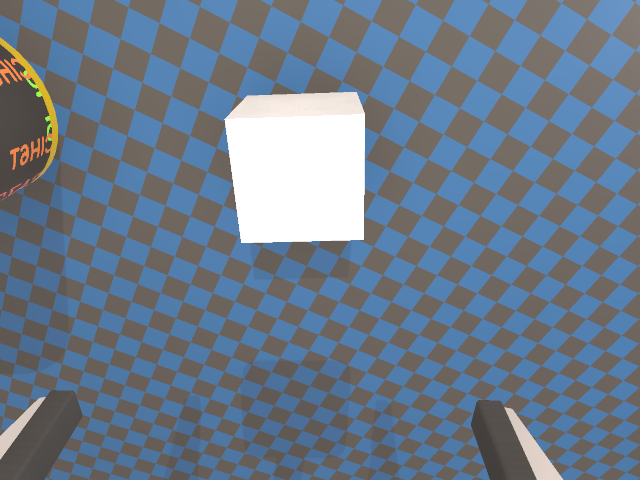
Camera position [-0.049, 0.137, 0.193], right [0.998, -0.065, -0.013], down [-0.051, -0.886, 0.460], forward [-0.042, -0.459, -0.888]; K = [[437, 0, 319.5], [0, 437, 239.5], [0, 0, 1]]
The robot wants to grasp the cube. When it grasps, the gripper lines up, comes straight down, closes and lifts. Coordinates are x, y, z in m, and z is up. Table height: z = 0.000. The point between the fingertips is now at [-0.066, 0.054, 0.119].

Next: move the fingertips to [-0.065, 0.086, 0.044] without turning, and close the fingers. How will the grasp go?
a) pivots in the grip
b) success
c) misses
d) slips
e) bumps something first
b

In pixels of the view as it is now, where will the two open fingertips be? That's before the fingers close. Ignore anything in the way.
[160, 172] and [422, 177]

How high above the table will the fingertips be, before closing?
0.044 m
